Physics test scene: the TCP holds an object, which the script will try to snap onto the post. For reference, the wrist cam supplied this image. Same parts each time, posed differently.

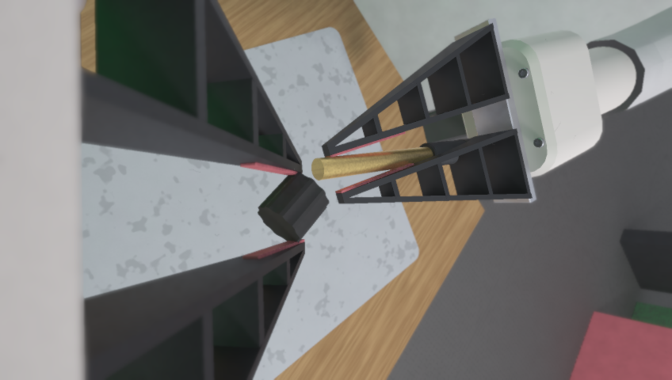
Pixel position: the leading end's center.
[308, 190]

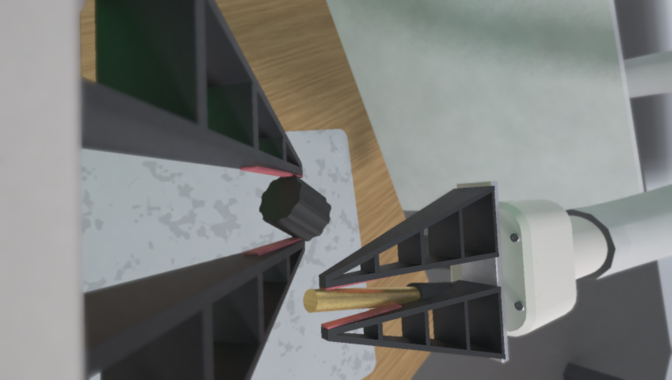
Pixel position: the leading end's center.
[310, 217]
